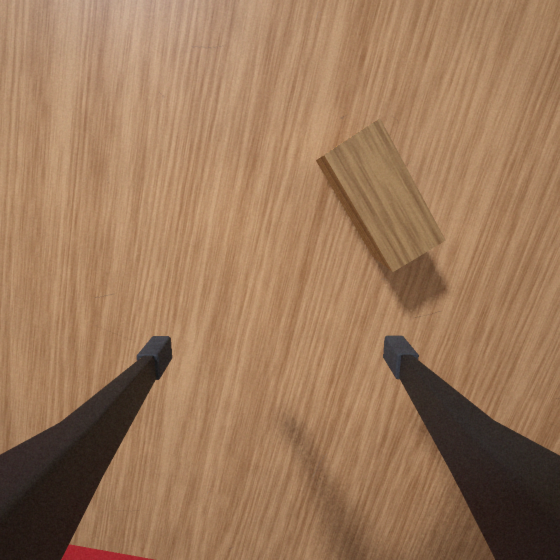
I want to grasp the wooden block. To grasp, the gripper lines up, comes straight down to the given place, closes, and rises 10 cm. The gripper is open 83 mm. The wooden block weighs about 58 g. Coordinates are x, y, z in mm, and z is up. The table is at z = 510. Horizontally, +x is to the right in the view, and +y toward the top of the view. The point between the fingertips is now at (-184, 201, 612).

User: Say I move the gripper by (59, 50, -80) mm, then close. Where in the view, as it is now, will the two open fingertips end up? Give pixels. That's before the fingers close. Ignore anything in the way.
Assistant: (308, 206) and (454, 206)

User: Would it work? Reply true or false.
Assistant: true

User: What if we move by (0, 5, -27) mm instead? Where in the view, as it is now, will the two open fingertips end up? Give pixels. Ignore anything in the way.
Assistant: (187, 312) and (368, 312)

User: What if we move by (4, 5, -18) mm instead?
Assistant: (192, 319) and (382, 319)

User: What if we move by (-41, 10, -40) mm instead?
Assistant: (109, 294) and (279, 294)

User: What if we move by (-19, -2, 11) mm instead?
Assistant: (112, 365) and (340, 365)

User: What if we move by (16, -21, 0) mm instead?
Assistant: (215, 394) and (419, 393)

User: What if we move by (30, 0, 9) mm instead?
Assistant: (246, 357) and (470, 356)

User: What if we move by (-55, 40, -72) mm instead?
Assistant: (102, 225) and (253, 225)

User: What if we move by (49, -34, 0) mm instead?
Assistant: (294, 422) and (494, 422)
